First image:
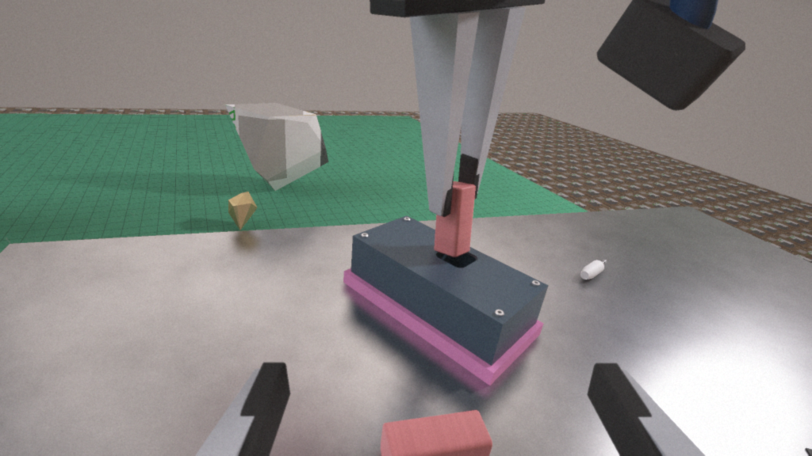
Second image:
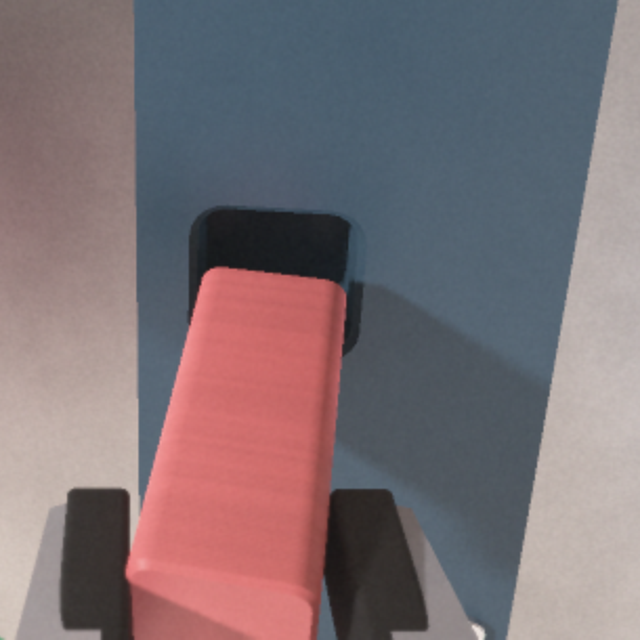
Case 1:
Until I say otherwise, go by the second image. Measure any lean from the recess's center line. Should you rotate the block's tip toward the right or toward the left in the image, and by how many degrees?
Toward the left, 5°
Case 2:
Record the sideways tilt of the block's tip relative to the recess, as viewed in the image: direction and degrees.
Right, 5°
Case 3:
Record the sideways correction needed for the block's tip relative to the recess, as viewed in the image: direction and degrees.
Left, 5°
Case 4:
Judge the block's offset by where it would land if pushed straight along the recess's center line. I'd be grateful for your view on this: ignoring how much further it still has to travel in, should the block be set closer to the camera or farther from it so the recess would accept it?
closer
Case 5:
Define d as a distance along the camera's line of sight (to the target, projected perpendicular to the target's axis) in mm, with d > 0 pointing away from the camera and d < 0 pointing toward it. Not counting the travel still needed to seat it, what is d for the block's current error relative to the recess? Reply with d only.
4.5
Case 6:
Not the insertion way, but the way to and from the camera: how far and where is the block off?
4.5 mm too far from the camera
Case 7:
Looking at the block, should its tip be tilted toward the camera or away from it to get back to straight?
away
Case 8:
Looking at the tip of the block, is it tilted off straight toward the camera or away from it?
Toward
